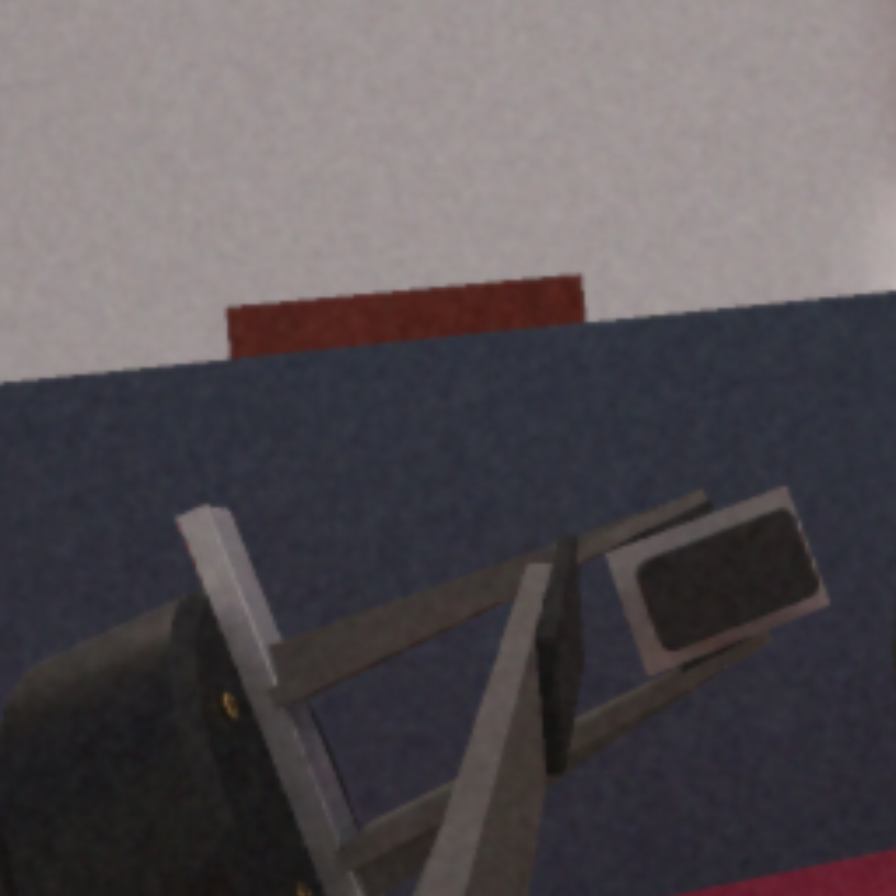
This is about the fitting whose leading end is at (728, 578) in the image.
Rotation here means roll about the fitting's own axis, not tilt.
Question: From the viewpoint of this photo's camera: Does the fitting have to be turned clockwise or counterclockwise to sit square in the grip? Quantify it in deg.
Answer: counterclockwise, 5°
